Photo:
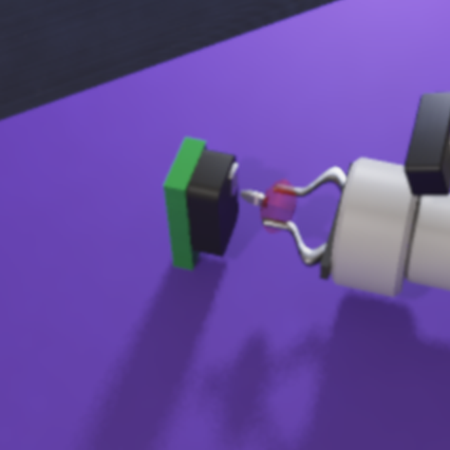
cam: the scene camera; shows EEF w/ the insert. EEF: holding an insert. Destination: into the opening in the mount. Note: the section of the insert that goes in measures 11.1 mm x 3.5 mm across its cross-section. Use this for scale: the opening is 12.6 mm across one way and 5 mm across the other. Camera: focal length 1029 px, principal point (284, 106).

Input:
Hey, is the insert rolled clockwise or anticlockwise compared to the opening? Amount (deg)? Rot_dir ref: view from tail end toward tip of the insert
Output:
Unclear from this view: somewhere between 13 degrees clockwise and 40 degrees anticlockwise. I'd look again from closer, or from another side.

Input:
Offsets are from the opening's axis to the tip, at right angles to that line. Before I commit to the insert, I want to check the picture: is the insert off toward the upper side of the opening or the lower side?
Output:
It's off toward the lower side in the picture.

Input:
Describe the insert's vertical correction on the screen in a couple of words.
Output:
Move it up

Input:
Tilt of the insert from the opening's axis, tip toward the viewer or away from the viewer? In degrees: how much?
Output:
Unclear from this view: somewhere between 19 degrees toward and 9 degrees away. I'd look again from closer, or from another side.

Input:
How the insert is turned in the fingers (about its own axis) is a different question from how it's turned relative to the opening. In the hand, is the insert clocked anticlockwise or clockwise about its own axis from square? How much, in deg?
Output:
Can't tell exactly from this view: somewhere between 32 degrees clockwise and 21 degrees anticlockwise. A closer look or another angle would help.

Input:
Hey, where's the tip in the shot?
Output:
(240, 193)

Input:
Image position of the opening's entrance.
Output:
(235, 180)

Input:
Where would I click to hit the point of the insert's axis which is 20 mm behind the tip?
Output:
(268, 203)

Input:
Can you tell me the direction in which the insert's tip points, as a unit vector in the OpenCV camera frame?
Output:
[-0.94, -0.31, 0.12]

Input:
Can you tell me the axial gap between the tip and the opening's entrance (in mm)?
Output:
5.2

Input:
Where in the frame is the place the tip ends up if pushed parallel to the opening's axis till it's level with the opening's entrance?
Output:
(233, 192)
